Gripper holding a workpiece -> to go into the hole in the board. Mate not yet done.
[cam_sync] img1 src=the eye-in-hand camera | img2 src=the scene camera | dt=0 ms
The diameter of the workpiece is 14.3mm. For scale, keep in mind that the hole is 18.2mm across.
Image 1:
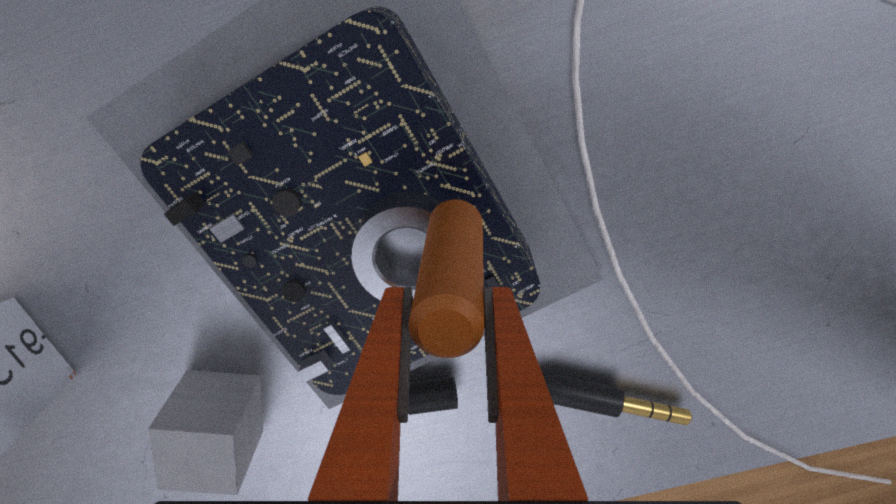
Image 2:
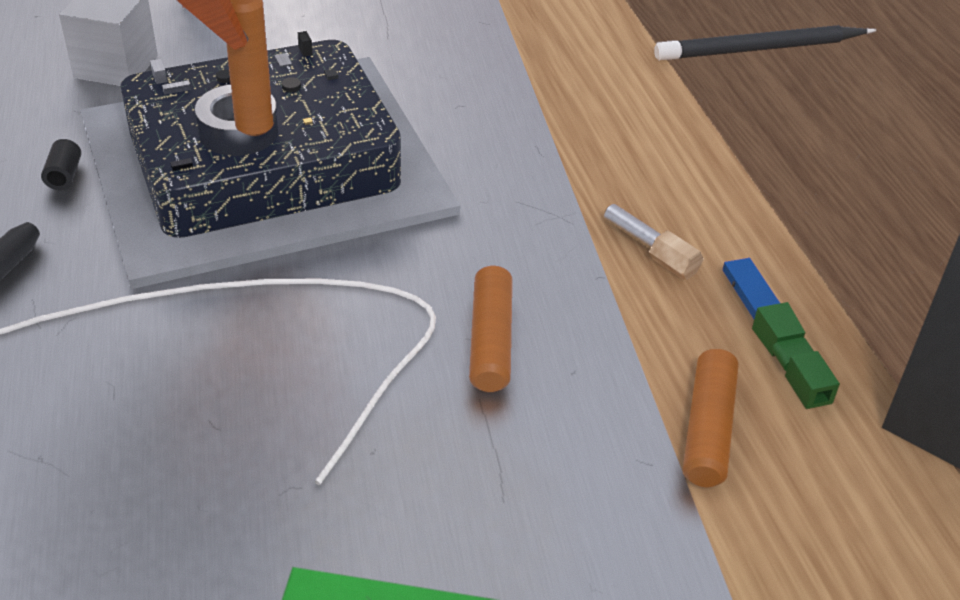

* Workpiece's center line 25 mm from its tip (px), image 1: (452, 263)
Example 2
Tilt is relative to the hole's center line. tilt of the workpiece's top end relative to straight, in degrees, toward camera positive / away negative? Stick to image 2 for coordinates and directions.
-3°
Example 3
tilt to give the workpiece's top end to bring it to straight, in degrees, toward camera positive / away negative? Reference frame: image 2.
+3°
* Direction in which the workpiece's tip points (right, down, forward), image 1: [0.05, -0.43, 0.90]
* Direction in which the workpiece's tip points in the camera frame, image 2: [-0.04, 0.76, 0.65]
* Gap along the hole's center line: 0.4 mm
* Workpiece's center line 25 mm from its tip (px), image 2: (249, 70)
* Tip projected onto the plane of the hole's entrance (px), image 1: (455, 221)
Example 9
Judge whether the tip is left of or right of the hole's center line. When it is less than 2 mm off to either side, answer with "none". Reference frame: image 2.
Right
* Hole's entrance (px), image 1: (407, 259)
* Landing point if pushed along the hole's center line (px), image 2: (254, 129)
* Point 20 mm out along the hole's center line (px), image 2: (230, 62)
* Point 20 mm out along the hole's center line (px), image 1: (402, 294)
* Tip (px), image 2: (254, 128)
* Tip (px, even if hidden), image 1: (456, 221)
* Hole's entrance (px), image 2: (235, 106)
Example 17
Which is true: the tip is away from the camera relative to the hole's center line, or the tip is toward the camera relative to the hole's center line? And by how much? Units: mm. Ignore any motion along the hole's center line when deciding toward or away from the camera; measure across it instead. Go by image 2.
Toward, 16.4 mm
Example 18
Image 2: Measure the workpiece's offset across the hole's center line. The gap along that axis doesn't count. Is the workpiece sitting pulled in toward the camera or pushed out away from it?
Pulled in toward the camera, 16.4 mm.
